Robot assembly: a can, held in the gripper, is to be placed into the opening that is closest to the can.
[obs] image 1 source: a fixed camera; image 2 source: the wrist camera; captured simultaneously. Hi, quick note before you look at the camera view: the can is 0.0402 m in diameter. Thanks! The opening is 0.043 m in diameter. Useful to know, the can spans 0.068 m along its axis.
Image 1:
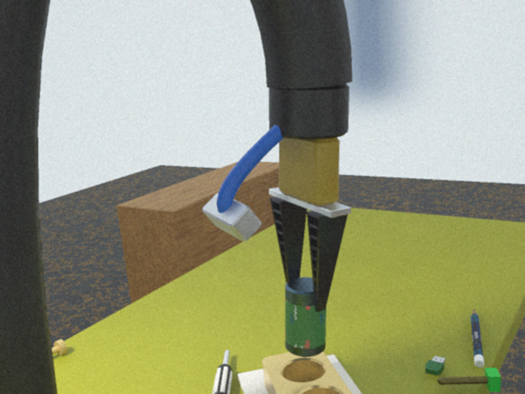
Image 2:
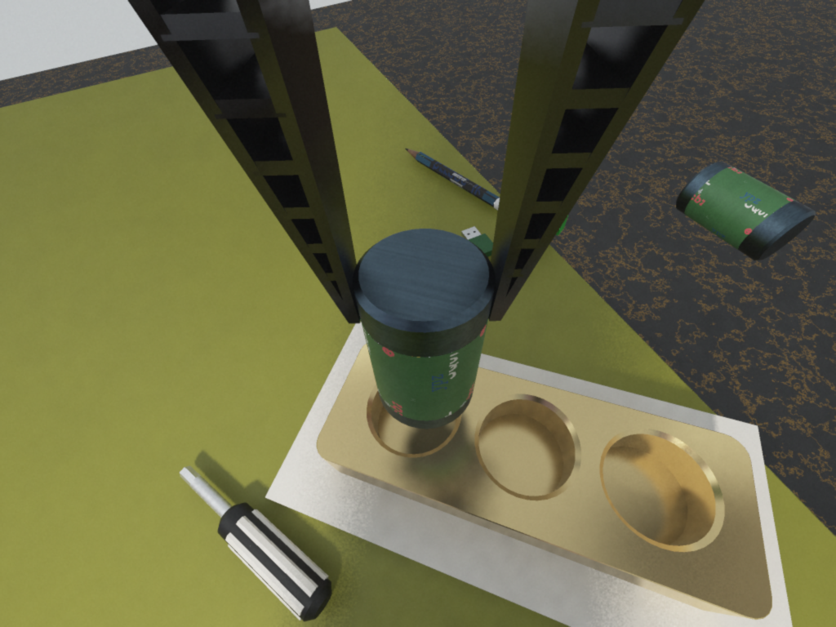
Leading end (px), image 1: (305, 347)
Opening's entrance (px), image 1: (303, 369)
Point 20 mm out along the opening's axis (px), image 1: (301, 351)
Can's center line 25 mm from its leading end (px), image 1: (305, 324)
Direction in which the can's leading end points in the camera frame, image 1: [0.01, 0.97, 0.25]
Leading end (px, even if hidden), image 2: (425, 384)
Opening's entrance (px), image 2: (413, 407)
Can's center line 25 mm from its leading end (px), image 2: (425, 352)
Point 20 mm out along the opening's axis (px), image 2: (410, 391)
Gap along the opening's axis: 27.8 mm
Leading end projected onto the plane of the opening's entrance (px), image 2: (428, 407)
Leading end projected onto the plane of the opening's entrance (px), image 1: (307, 372)

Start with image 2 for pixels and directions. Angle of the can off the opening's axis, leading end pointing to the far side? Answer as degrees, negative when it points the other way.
-3.2

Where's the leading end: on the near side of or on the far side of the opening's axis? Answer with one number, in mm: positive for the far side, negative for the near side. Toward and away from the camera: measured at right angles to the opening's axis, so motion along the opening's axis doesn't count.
-1.5

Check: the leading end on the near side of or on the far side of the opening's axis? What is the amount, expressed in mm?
Near side, 1.5 mm

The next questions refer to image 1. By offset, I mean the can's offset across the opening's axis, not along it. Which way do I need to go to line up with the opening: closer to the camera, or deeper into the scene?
Deeper into the scene.

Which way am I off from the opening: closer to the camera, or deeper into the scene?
Closer to the camera.

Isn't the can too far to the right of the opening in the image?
Yes

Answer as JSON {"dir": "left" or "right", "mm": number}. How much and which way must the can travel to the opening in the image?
{"dir": "left", "mm": 3.7}

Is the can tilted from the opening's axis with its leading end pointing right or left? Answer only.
Left

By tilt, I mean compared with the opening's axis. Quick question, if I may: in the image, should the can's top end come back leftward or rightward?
It should come back 4.5° leftward.
